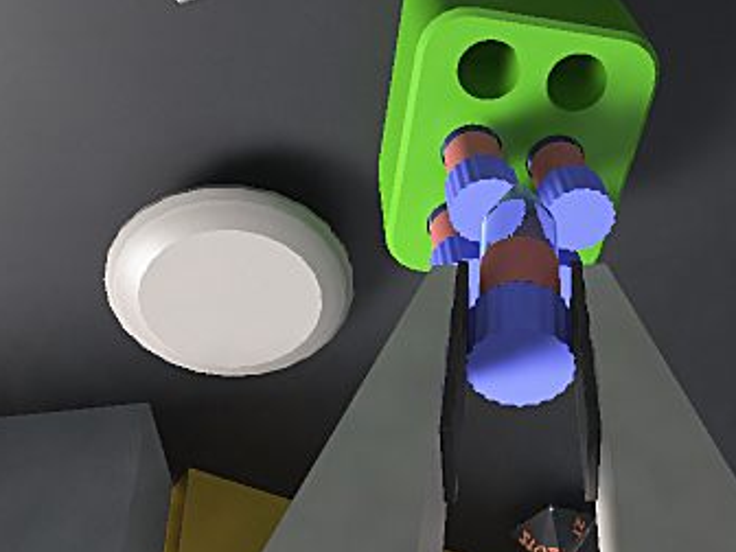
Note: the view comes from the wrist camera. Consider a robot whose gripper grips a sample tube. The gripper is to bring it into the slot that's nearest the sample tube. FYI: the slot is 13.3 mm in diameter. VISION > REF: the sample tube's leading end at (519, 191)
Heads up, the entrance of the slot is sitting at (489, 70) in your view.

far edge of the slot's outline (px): (498, 98)
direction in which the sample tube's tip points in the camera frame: [-0.03, -0.66, 0.75]
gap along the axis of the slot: 43.6 mm
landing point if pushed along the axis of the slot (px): (482, 79)
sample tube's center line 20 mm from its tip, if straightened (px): (542, 259)
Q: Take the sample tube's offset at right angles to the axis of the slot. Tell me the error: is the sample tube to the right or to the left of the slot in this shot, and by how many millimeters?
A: To the left, 1.9 millimeters
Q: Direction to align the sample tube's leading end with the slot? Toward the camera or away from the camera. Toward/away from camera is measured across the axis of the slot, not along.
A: toward
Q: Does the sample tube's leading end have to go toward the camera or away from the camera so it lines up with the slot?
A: toward
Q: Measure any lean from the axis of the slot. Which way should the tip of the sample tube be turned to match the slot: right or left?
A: Left
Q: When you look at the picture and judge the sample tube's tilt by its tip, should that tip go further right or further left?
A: The tip should go further left.
